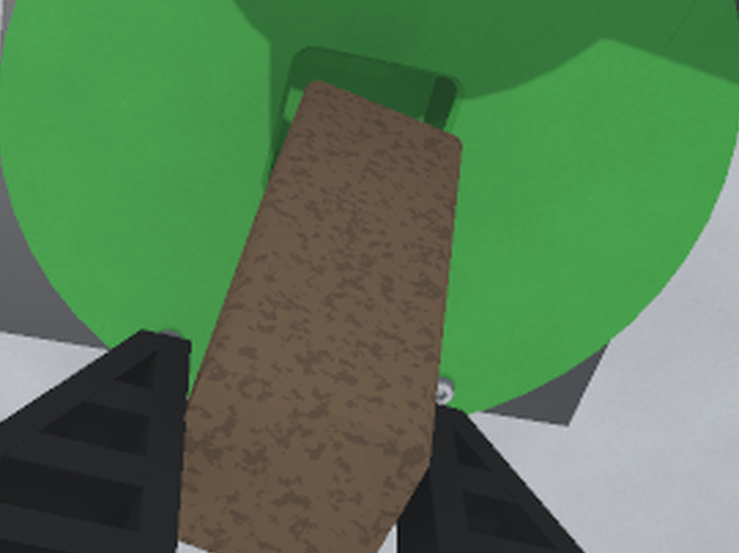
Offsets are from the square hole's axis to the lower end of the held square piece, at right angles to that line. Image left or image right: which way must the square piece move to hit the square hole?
Image right

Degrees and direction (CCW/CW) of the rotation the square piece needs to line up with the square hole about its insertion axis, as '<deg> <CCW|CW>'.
6 CCW

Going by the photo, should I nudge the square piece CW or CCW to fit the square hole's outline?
Nudge it 6° CCW.

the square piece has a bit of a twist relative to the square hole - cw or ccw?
cw

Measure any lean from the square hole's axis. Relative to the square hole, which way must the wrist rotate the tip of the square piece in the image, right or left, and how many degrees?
Left, 10 degrees

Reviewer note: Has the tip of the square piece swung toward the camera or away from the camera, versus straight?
The tip has swung 4° away from the camera.
